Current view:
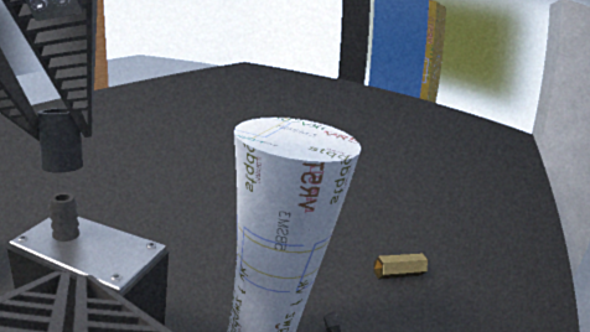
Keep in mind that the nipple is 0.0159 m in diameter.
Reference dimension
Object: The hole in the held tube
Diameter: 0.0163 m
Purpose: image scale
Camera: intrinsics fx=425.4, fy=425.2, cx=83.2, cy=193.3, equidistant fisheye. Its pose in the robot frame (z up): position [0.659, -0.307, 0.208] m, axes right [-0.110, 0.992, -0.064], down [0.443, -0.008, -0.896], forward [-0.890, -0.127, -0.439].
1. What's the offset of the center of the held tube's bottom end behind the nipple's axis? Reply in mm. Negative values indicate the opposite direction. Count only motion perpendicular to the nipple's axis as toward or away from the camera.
-5.4

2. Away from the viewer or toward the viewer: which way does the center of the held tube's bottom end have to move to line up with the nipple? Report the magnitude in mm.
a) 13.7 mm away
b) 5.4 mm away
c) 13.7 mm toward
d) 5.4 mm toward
b

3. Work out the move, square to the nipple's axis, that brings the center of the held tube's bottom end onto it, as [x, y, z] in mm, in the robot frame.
[-5.1, -2.4, 0.0]

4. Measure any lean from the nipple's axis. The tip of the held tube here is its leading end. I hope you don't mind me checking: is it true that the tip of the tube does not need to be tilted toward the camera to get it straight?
Yes

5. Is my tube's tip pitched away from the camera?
No.

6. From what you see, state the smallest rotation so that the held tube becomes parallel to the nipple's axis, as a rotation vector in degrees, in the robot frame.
[1, 7, 0]

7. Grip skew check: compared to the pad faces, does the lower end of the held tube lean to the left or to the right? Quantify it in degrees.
Left, 6°

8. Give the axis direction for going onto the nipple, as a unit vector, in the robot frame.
[0.00, 0.00, -1.00]

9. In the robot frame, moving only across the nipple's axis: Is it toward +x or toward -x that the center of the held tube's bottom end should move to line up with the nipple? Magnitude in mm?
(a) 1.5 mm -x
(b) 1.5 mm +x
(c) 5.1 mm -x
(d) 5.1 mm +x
c

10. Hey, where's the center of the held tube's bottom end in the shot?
(62, 167)

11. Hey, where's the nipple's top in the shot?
(62, 197)

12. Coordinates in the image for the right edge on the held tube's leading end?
(82, 165)

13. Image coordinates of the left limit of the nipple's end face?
(50, 198)

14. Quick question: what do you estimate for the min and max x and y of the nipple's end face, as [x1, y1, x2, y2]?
[50, 192, 73, 202]

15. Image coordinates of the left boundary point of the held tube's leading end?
(41, 168)

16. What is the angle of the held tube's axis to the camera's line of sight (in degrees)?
75°

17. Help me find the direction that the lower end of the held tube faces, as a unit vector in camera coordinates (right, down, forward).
[0.04, 0.94, 0.33]

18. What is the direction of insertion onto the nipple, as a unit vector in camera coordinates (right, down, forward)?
[0.06, 0.90, 0.44]

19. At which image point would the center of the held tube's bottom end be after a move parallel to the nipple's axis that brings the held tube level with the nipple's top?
(65, 201)

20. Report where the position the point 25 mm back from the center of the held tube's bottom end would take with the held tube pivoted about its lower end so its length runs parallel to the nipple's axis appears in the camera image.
(57, 119)
